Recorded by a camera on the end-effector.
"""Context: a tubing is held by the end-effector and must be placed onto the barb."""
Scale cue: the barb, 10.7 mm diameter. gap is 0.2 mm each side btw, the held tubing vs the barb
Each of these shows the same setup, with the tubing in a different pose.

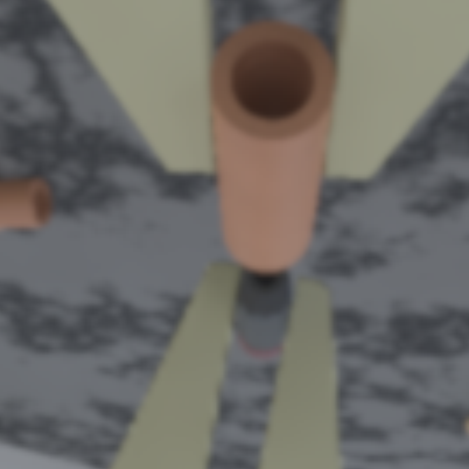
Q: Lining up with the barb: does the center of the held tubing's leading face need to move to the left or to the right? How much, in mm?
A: 0 mm

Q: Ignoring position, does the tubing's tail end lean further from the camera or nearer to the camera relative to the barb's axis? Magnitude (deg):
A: 0 degrees

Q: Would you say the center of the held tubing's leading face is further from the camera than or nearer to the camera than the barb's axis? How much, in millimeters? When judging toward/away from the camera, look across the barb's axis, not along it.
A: 0 mm
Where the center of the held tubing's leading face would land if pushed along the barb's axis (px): [265, 274]

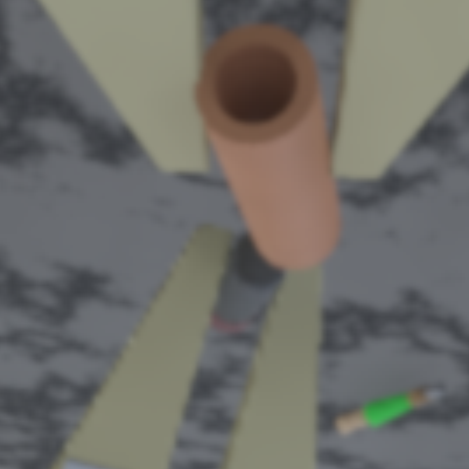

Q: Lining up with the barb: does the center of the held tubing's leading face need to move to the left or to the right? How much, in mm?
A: 0 mm

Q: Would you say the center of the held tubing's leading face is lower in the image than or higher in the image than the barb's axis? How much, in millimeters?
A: Lower, 4 mm
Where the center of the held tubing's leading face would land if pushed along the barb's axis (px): [273, 258]

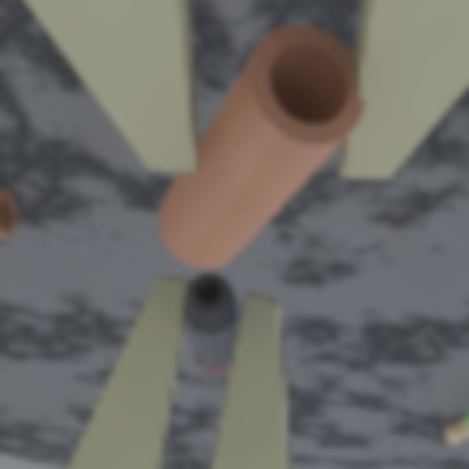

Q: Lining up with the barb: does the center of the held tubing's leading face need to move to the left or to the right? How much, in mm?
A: Left, 1 mm

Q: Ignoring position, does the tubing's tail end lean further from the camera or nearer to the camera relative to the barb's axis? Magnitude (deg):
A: Nearer, 3 degrees

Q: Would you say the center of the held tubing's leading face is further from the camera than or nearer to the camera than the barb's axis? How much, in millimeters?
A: Further, 4 mm
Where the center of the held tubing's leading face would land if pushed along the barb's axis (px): [208, 271]

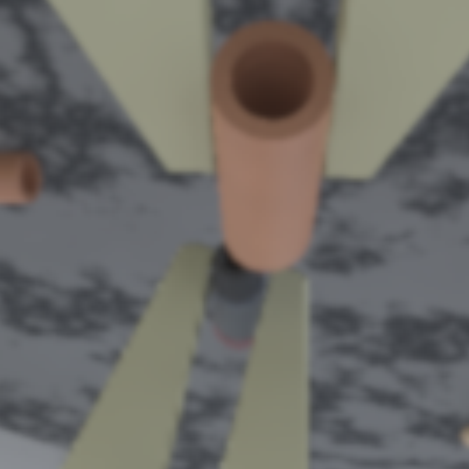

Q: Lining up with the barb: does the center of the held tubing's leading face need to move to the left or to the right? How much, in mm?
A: Left, 6 mm

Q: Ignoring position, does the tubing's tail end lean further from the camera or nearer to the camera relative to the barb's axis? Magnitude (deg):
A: 0 degrees

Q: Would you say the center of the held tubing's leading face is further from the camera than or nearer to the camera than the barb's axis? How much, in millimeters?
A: 0 mm
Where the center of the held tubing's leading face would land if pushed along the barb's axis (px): [266, 258]

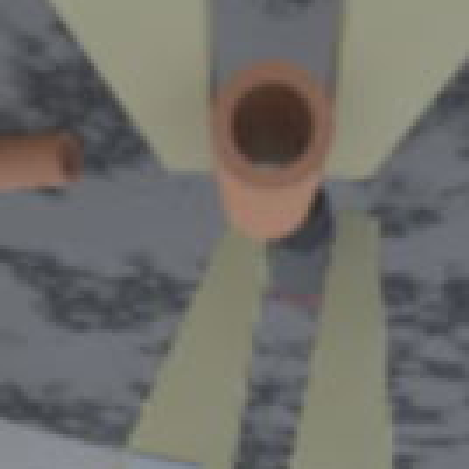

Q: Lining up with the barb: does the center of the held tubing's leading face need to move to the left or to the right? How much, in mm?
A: Right, 7 mm

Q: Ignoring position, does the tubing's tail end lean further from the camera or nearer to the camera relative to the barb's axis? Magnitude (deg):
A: Nearer, 13 degrees

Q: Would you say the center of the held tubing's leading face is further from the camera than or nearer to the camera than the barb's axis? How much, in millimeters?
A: Further, 1 mm
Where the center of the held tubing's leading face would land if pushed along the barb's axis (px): [267, 198]

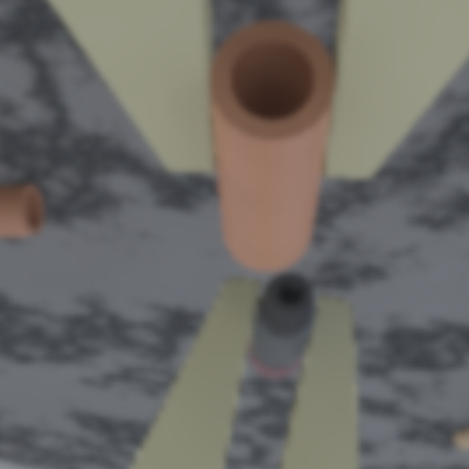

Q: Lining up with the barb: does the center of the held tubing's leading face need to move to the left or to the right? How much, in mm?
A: Right, 7 mm

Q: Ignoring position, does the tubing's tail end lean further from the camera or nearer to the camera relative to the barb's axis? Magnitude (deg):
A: Nearer, 1 degree

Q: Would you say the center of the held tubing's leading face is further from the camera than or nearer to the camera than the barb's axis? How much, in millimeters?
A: Further, 6 mm
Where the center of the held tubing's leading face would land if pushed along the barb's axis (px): [263, 259]

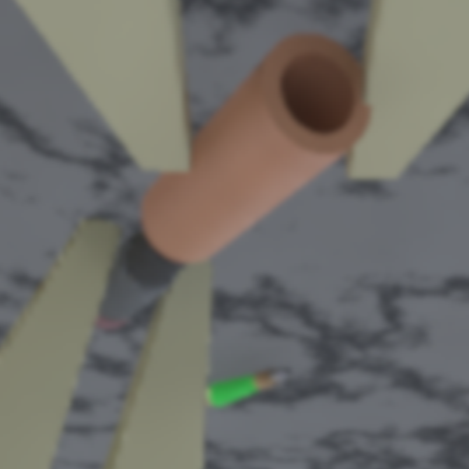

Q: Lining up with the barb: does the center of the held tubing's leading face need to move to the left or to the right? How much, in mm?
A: Right, 1 mm

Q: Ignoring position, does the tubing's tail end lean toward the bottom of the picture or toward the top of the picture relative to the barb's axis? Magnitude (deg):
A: 0 degrees

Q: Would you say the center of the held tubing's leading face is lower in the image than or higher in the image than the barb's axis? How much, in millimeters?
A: Higher, 1 mm
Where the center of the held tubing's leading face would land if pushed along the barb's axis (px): [164, 236]

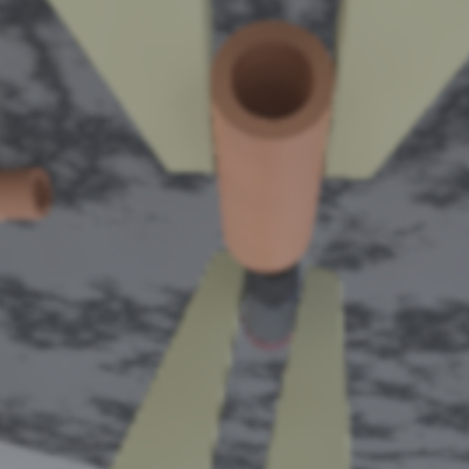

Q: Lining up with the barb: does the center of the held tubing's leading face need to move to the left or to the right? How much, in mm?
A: Right, 2 mm

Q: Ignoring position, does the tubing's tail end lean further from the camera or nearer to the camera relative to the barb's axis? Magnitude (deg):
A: 0 degrees

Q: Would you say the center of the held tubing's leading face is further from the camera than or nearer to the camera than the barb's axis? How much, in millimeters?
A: 0 mm
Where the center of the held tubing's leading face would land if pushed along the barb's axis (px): [266, 262]
